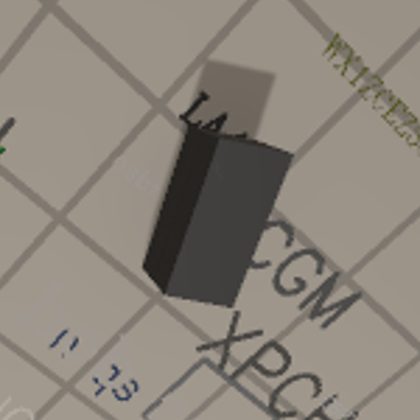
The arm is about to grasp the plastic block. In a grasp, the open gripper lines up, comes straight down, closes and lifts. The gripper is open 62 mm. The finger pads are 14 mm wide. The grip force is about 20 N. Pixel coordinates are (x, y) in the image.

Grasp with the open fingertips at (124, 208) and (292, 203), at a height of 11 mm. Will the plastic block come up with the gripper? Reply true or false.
true
